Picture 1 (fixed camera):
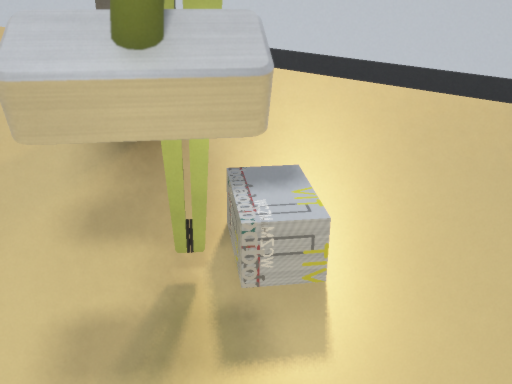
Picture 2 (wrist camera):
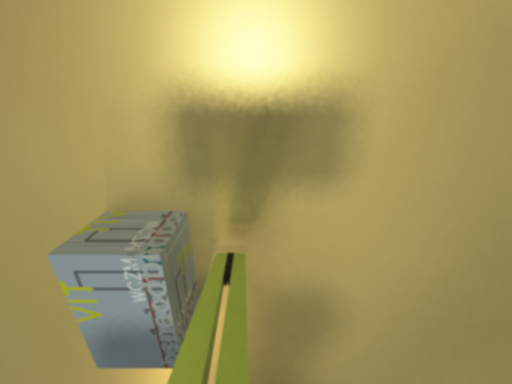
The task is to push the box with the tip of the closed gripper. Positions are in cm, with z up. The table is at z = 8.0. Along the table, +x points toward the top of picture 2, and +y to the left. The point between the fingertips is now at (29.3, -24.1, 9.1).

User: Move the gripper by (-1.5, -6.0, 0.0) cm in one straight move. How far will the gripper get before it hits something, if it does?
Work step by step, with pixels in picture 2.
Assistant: Path of the gripper's tip: (231, 257) to (347, 280)
Height above the table: 1.1 cm to 1.1 cm
Nothing is in the way.
Answer: All the way
